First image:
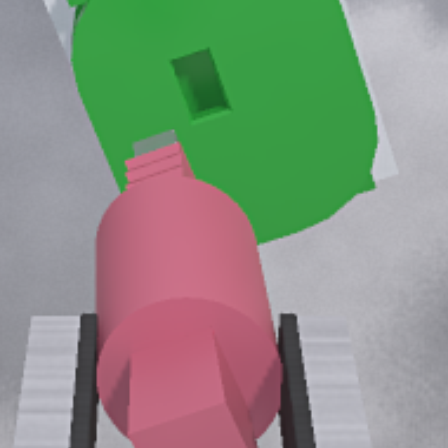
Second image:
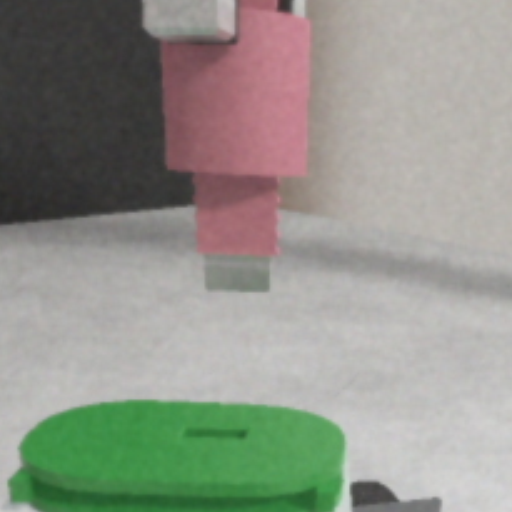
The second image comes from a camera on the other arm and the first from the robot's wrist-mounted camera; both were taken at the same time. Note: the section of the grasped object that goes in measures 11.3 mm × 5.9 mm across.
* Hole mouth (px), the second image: (214, 431)
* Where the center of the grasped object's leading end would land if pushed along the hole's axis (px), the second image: (240, 422)
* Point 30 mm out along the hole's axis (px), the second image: (209, 260)
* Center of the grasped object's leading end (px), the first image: (167, 166)
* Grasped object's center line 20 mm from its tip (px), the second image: (237, 164)
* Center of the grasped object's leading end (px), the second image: (238, 289)

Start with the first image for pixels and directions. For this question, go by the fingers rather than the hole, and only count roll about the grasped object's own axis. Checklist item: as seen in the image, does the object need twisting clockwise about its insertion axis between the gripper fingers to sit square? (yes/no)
Yes

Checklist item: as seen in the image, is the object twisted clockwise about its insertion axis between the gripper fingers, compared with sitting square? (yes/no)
No
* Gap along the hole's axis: 24.7 mm
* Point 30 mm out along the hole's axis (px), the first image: (219, 200)
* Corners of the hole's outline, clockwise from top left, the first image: (170, 63), (207, 51), (228, 110), (193, 122)

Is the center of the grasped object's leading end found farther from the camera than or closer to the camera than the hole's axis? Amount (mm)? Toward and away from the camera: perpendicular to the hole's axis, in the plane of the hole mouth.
3.1 mm closer

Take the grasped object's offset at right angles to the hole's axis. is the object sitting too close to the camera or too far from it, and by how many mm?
too close to the camera, 3.1 mm
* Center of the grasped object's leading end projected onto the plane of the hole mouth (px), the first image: (157, 76)
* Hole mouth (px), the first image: (200, 87)
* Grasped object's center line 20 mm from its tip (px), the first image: (177, 259)
